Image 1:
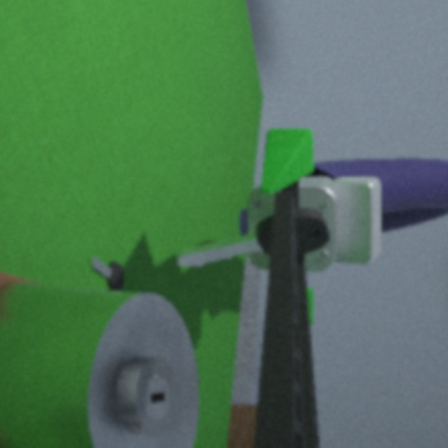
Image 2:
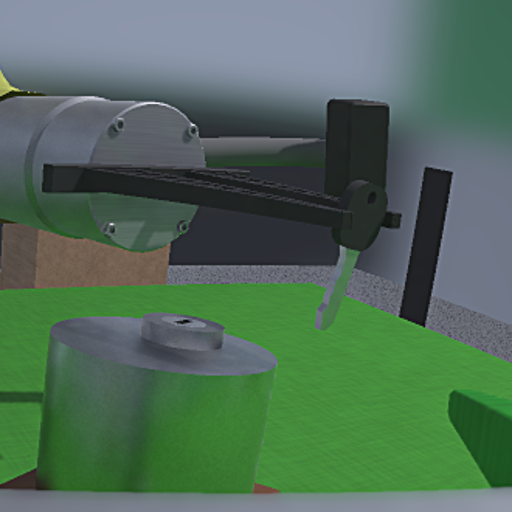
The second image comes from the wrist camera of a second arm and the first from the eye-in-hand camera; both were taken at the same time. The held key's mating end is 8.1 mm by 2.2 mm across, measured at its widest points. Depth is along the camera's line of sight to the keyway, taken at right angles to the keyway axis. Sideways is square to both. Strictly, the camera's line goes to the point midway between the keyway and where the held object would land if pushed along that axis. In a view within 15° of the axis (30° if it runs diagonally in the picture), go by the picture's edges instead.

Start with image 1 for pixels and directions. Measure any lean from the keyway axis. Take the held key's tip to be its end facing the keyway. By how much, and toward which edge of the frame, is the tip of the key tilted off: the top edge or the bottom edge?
10° toward the bottom edge
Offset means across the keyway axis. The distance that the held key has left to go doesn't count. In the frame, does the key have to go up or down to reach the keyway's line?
It has to go down in the frame.
